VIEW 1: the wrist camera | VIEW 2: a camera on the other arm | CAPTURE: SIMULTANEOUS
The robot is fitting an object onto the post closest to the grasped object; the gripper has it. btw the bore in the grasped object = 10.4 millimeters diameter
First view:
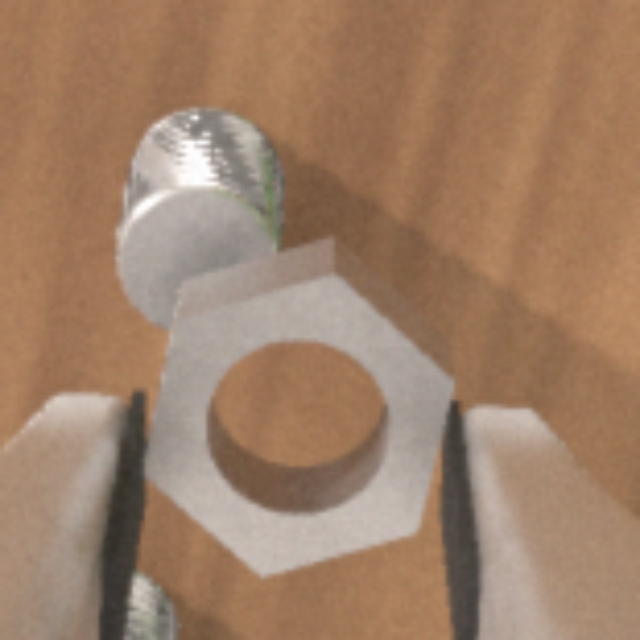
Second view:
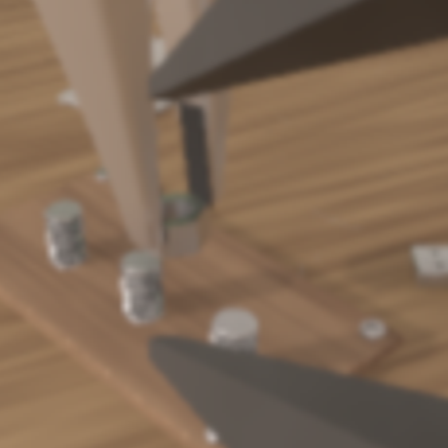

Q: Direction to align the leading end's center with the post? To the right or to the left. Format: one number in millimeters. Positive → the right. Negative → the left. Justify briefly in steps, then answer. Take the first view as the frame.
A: Leading end at (299, 383), post at (197, 263)
Gap along the axis ≈ 4.6 mm
Pushed straight on, it lands at (300, 354)
Its miss has a component of 109.0 px to the right
Scale that way ≈ 16.75 px/mm
Offset = 109.0 / 16.75 = 6.5 mm
Final answer: -6.5
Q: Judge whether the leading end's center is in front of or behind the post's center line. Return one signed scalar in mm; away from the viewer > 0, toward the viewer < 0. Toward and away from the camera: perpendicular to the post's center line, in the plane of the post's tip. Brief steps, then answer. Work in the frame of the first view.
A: The first view: leading end at (299, 383), post at (197, 263)
The second view: leading end at (174, 240), post at (141, 260)
Let g be the gap along the axis, d the offset away from the first view's camera, and s the offset to the right in the first view
s ≈ 6.5 mm
In the first view it looks 6.3 mm out along the axis: 0.35 g + 0.94 d - 0.05 s = 6.3
In the second view it looks 4.3 mm out along the axis: 0.82 g - 0.4 d + 0.41 s = 4.3
Solving: g = 4.6 mm, d = 5.3 mm
Final answer: 5.3
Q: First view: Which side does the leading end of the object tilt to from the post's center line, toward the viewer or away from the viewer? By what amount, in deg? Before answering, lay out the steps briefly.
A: Leading end at (299, 383)
10 mm back along its center line: (298, 436)
If it were straight, that would be at (297, 451)
The difference has a component of 14.3 px toward the viewer
At about 16.38 px/mm, that's 14.3 / 16.38 = 0.9 mm
Its back end leans asin(0.9 / 10) = 5° that way, so its leading end points away from the viewer
Final answer: away, 5 deg
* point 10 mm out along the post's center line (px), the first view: (190, 324)
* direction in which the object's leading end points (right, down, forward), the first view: [-0.04, -0.35, 0.94]
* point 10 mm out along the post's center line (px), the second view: (138, 226)
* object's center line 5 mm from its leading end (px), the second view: (172, 222)
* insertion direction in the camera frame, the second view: [0.04, 0.84, 0.54]
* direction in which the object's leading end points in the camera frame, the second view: [0.11, 0.87, 0.49]
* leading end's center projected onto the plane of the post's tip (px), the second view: (175, 256)
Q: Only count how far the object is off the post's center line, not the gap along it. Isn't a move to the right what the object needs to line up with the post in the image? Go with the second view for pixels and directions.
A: No
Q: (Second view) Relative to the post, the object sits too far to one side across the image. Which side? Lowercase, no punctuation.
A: right
